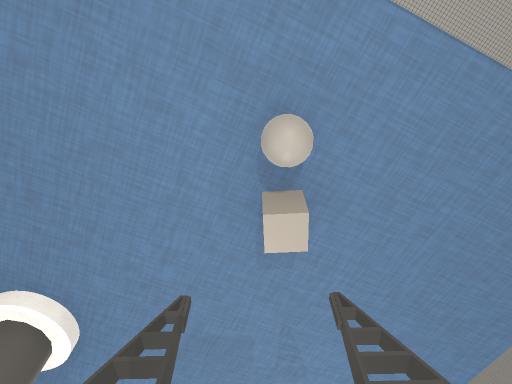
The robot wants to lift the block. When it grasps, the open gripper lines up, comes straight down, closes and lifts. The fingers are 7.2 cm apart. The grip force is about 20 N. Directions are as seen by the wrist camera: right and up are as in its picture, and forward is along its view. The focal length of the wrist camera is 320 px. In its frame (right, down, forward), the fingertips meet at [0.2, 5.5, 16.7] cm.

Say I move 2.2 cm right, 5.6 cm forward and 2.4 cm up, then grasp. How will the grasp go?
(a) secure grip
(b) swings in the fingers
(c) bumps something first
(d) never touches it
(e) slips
d

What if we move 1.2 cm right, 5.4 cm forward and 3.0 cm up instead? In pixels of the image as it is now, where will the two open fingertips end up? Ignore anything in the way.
[224, 228] and [328, 226]

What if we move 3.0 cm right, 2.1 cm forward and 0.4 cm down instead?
[249, 293] and [372, 290]
